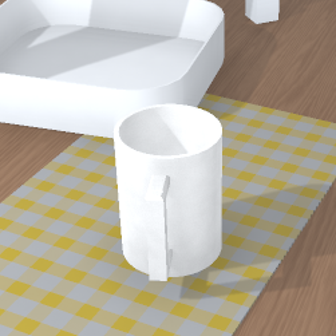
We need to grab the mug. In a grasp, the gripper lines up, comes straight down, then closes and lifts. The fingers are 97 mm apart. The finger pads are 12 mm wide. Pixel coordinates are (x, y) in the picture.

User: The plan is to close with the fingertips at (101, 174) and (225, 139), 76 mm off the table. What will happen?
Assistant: It's held firmly, and lifts cleanly.
